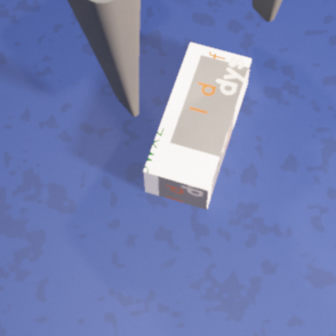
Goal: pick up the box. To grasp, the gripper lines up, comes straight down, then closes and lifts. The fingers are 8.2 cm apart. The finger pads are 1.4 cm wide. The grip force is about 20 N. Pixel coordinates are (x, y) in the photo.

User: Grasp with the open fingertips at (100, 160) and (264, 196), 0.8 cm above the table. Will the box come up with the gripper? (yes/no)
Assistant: yes
